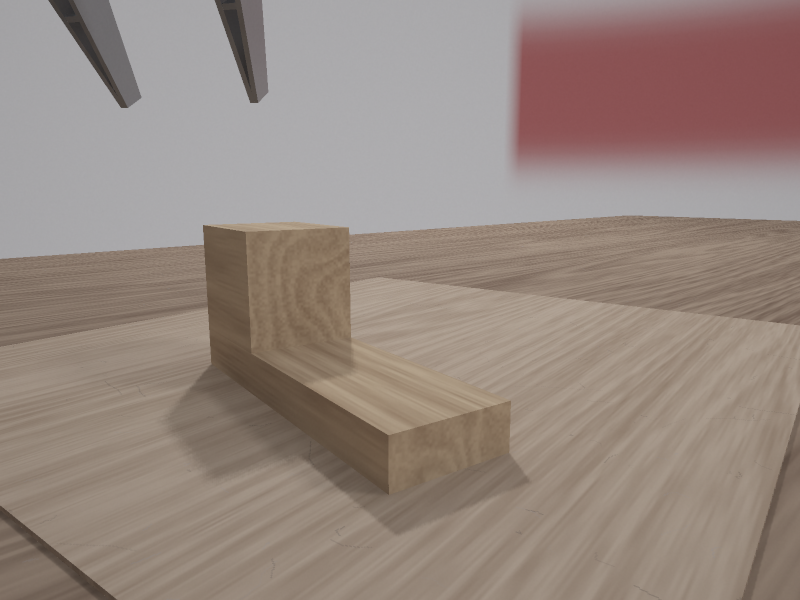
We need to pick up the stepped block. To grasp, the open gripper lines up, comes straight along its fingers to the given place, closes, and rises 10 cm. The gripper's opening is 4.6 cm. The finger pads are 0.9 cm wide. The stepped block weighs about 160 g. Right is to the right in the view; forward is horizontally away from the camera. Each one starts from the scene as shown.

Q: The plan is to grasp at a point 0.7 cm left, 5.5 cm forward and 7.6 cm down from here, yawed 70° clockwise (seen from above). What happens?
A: A finger hits the stepped block on the way in.

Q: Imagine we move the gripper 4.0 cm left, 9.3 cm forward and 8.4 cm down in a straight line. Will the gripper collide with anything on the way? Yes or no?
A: Yes

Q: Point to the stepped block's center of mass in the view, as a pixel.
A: (301, 326)
